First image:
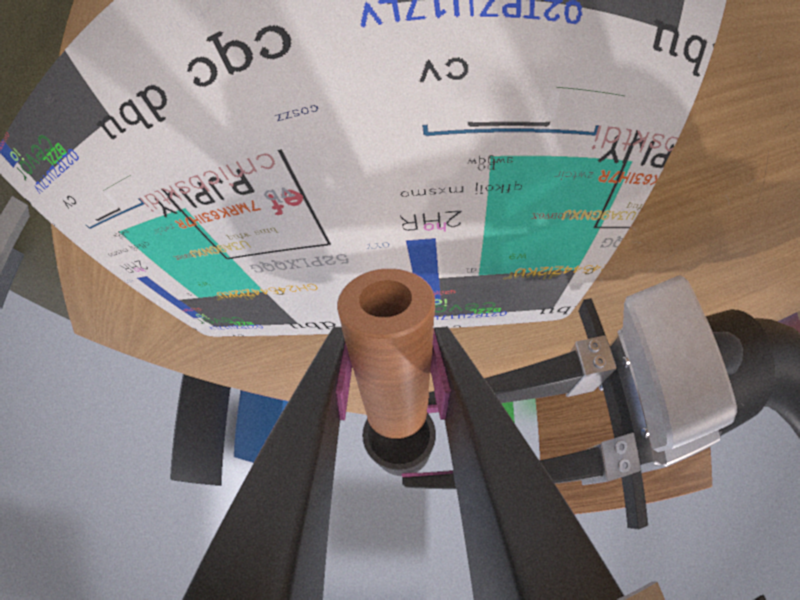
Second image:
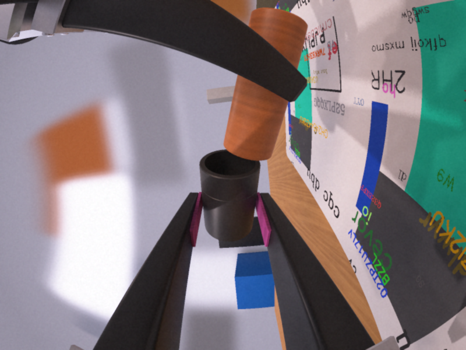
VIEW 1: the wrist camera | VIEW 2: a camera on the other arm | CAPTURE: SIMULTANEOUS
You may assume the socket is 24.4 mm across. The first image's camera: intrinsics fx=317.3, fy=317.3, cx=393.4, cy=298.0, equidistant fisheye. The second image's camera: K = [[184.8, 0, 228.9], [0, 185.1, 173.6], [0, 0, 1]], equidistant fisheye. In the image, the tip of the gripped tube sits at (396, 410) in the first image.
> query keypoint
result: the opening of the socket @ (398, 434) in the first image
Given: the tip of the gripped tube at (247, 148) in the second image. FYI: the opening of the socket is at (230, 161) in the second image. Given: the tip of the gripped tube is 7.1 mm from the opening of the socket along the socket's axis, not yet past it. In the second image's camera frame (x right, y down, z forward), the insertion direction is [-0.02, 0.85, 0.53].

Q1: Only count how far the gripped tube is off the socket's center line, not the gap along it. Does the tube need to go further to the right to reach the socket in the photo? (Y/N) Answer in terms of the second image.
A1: N

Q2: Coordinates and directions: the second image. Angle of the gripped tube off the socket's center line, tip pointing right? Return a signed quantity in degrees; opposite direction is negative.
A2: -10

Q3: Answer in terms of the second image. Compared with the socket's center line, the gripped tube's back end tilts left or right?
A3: right

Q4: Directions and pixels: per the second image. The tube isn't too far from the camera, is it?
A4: Yes, it is.

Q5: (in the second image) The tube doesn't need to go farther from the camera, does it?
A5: No, it doesn't.
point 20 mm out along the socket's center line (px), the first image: (396, 423)
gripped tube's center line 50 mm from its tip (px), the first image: (388, 325)
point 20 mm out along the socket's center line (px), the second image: (230, 120)
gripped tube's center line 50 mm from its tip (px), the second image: (275, 39)
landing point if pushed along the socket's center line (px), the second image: (246, 161)
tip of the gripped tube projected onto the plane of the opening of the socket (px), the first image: (397, 414)

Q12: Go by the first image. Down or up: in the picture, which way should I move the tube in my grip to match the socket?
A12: down

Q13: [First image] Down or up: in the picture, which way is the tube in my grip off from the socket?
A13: up
